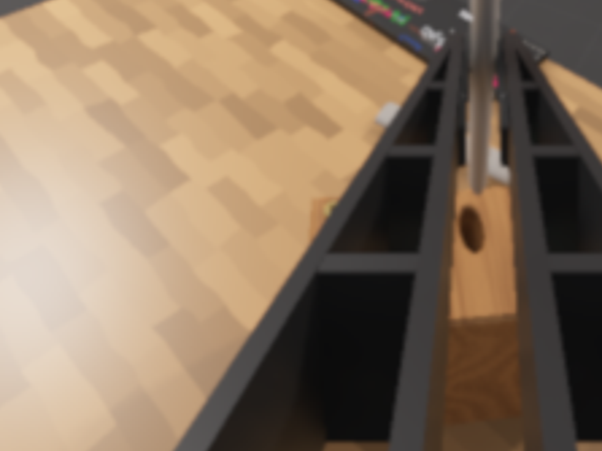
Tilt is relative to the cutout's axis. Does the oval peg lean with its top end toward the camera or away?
toward
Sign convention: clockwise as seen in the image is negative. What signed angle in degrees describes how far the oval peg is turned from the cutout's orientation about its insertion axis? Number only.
-9
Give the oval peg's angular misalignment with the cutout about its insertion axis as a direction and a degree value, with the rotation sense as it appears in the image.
clockwise 9 deg
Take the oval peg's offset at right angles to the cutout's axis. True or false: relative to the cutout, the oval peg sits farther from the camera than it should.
True
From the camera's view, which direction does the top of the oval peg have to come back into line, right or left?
Right
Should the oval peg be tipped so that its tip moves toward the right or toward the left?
Its tip should move toward the left.
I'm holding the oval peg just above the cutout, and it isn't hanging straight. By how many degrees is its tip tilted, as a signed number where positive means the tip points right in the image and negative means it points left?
3°
